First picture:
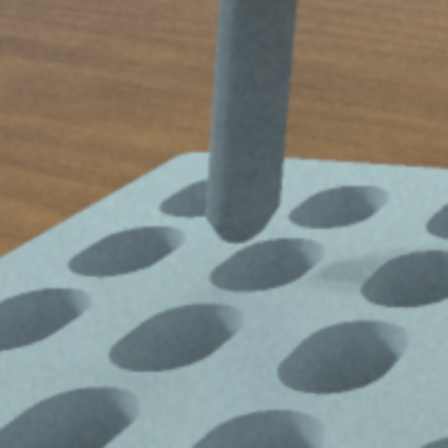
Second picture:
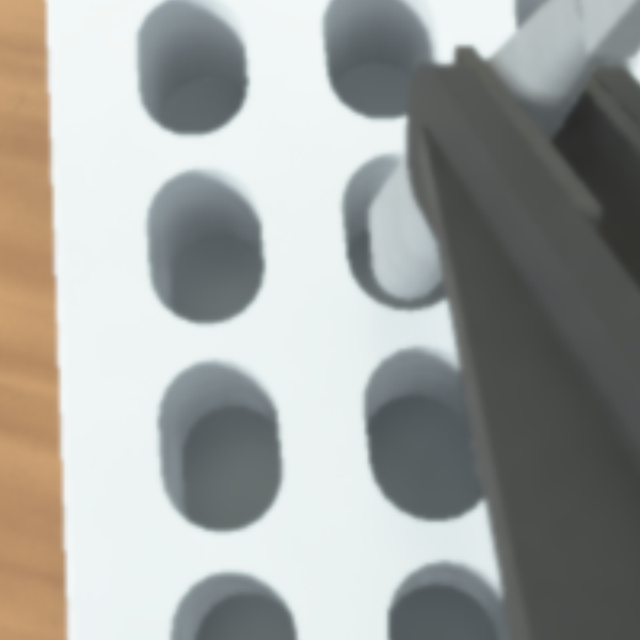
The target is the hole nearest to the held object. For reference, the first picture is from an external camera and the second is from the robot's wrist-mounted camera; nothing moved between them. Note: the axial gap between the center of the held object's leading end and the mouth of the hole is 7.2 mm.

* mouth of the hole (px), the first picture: [268, 263]
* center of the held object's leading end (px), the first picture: [241, 232]
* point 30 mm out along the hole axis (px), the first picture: [251, 85]
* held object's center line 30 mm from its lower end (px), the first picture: [255, 53]
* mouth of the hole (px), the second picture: [403, 229]
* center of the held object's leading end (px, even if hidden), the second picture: [397, 250]
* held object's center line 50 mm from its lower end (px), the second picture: [499, 123]
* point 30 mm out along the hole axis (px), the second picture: [409, 161]
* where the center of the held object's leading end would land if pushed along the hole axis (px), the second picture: [396, 264]
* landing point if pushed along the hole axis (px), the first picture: [246, 274]

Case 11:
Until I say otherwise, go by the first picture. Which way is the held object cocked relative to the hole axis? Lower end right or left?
left

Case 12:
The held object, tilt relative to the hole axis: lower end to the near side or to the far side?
far side

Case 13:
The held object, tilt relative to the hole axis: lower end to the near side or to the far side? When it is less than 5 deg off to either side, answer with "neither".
far side

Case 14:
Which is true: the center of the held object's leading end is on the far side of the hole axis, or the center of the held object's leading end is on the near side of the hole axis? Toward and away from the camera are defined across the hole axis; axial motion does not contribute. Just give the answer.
near side

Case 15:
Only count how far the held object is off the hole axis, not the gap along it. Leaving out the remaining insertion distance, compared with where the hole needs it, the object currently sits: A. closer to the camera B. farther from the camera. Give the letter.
A

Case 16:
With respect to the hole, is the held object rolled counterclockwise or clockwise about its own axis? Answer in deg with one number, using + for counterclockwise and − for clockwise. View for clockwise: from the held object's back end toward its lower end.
-2

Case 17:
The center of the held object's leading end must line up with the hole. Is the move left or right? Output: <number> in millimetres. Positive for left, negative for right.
-3.7
